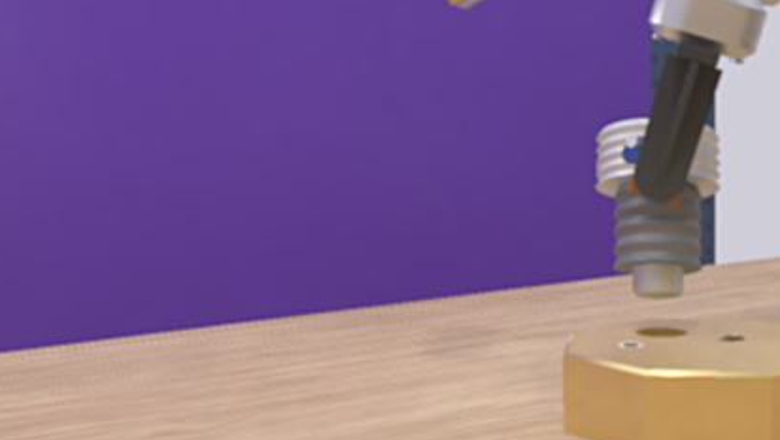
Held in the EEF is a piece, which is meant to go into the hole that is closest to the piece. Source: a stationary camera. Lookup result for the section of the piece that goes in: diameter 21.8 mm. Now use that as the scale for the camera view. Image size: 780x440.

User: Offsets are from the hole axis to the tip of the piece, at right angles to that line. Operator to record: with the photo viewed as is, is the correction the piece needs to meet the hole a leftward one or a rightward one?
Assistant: Rightward

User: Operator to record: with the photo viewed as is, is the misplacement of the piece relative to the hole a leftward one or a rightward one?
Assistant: Leftward

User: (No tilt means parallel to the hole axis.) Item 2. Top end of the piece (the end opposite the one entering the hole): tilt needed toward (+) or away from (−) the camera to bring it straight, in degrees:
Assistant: 19°

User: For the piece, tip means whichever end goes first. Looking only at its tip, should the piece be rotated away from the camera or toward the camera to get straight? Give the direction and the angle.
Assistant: Away from the camera, 19°

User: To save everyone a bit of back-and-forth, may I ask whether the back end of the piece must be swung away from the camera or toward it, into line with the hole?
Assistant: Toward
